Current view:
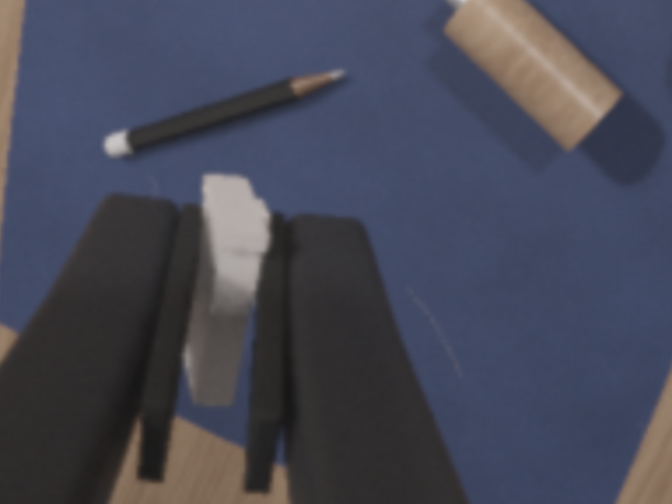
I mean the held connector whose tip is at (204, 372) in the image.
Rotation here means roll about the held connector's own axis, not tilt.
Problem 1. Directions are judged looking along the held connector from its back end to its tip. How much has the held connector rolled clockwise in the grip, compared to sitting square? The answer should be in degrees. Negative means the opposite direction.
-10
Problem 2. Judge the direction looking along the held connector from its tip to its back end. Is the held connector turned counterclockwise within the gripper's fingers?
No
